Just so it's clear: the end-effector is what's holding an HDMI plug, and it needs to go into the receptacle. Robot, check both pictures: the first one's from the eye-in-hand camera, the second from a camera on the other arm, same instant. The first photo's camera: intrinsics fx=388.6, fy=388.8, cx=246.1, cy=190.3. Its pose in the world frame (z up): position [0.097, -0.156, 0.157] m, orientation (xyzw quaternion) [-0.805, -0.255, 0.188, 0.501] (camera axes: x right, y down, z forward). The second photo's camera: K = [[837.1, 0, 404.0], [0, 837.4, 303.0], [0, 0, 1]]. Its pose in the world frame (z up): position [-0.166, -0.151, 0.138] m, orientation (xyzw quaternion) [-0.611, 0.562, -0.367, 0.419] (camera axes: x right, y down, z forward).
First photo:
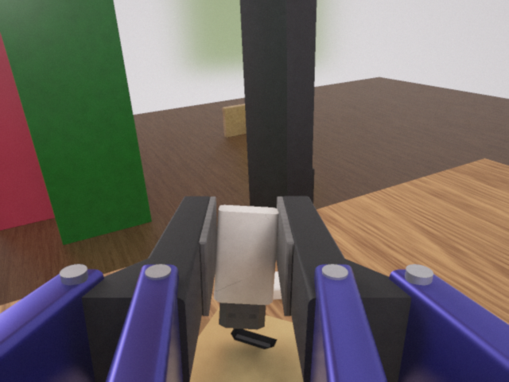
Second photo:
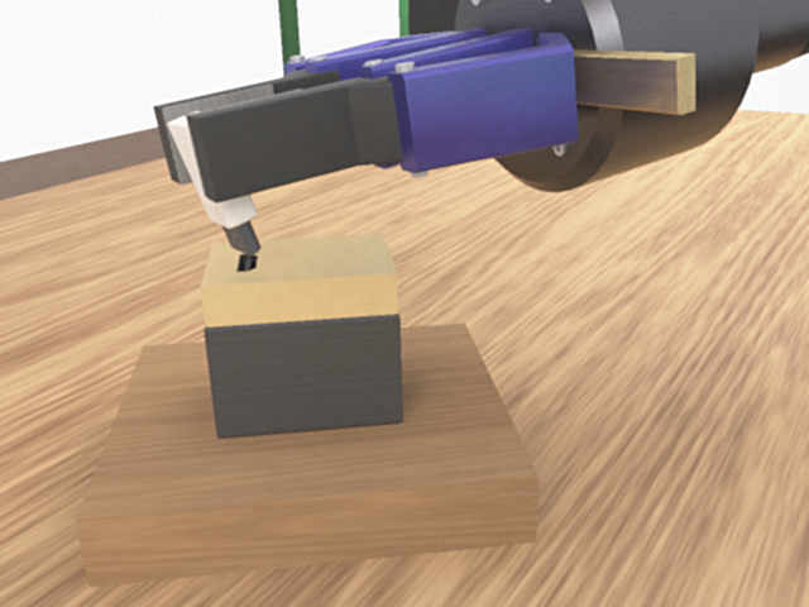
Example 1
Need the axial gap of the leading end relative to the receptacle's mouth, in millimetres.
4.9 mm
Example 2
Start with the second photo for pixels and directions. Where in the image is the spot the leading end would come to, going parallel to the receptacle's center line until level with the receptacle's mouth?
[249, 266]
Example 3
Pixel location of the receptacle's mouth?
[247, 262]
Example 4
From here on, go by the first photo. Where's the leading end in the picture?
[241, 325]
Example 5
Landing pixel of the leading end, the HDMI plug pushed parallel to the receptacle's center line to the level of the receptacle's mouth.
[242, 337]
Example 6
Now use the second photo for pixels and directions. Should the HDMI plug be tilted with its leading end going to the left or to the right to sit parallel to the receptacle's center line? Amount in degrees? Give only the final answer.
left, 17 deg
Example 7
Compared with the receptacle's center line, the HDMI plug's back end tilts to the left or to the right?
left
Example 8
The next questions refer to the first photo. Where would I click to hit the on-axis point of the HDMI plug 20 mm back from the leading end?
[245, 262]
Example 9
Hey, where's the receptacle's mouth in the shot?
[252, 338]
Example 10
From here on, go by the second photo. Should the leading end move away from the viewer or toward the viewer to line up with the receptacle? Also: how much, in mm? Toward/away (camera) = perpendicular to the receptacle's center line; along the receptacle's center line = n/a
away, 3.1 mm
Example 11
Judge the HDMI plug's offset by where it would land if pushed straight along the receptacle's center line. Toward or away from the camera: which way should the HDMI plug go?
Away from the camera
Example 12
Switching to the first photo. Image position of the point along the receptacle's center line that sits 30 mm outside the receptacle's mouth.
[248, 257]
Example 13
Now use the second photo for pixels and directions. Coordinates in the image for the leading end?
[247, 248]
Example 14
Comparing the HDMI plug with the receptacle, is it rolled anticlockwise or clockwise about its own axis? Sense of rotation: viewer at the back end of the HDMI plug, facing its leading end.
anticlockwise
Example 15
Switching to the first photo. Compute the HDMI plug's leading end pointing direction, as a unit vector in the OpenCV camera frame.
[-0.06, 0.98, 0.16]
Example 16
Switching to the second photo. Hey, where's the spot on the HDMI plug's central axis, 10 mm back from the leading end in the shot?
[232, 214]
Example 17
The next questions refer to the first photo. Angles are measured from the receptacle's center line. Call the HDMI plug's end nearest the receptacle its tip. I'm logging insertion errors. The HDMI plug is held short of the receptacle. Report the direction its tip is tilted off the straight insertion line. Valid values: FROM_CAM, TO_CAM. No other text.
TO_CAM
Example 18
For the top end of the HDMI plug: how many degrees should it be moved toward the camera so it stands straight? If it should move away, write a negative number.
+16°
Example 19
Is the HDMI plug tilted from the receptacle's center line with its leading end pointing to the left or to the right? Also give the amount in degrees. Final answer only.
left, 7 deg
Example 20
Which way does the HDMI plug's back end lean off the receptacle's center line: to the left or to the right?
right
